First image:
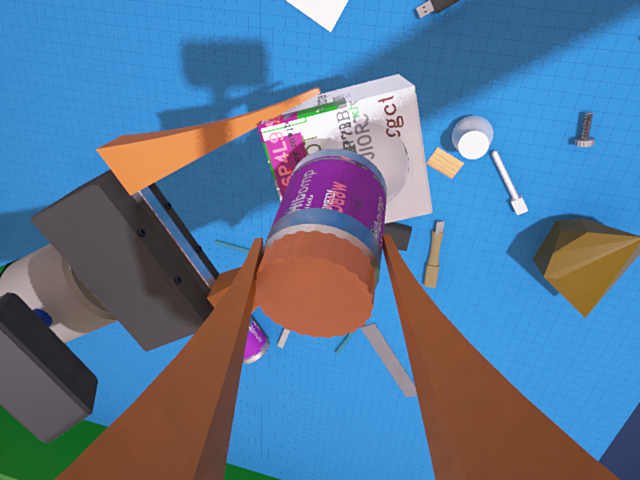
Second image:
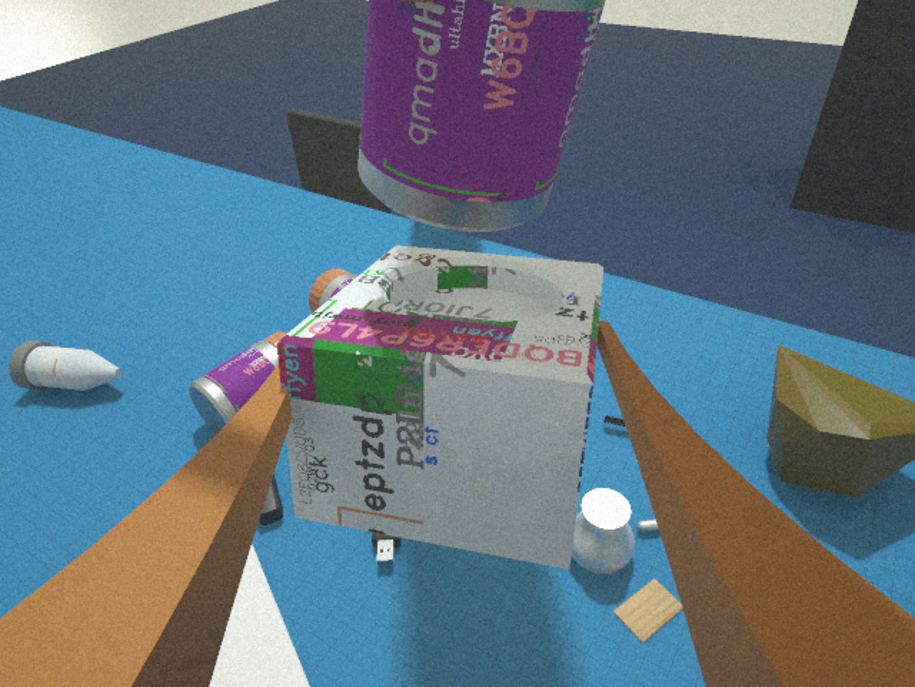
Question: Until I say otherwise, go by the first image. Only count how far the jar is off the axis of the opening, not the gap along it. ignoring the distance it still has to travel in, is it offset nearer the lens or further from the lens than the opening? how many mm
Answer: nearer the lens, 3.3 mm
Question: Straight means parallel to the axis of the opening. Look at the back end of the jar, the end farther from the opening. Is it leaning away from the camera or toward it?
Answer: Away
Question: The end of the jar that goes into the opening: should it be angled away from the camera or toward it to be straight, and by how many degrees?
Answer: Away from the camera, 12.0°
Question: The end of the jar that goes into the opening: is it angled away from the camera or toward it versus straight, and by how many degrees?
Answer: Toward the camera, 12.0°
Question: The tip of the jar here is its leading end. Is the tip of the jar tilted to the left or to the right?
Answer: The tip is tilted to the right.
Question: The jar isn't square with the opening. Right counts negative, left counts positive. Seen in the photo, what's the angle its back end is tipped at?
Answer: 13.0°
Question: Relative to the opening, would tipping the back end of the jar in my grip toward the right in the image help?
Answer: Yes
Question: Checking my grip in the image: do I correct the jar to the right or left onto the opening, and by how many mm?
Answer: Right, 13.2 mm
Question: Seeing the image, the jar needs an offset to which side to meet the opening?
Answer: The right
